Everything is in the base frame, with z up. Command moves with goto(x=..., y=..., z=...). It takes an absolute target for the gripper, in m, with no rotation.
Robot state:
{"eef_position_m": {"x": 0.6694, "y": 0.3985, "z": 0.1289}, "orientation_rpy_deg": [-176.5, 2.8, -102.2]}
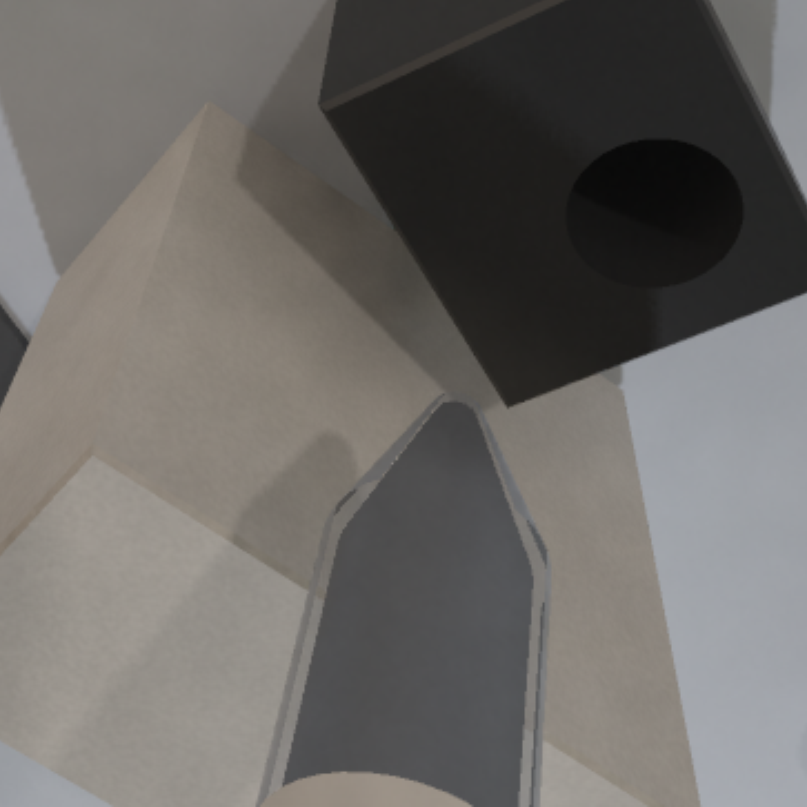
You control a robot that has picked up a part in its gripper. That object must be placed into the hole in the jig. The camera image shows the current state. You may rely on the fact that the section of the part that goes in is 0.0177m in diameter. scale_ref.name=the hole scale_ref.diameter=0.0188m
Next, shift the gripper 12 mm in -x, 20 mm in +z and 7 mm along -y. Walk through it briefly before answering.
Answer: Now at {"x": 0.6694, "y": 0.3985, "z": 0.1289}
Move by {"x": -0.0120, "y": -0.0070, "z": 0.0200}
x: 0.6694 - 0.0120 = 0.6574
y: 0.3985 - 0.0070 = 0.3915
z: 0.1289 + 0.0200 = 0.1489
Answer: goto(x=0.6574, y=0.3915, z=0.1489)
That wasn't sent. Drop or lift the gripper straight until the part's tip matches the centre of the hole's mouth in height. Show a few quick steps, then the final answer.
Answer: Now at {"x": 0.6694, "y": 0.3985, "z": 0.1289}
Move by {"x": 0.0000, "y": 0.0000, "z": -0.0312}
x: 0.6694 + 0.0000 = 0.6694
y: 0.3985 + 0.0000 = 0.3985
z: 0.1289 - 0.0312 = 0.0977
Answer: goto(x=0.6694, y=0.3985, z=0.0977)
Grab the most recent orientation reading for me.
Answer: [-176.5, 2.8, -102.2]
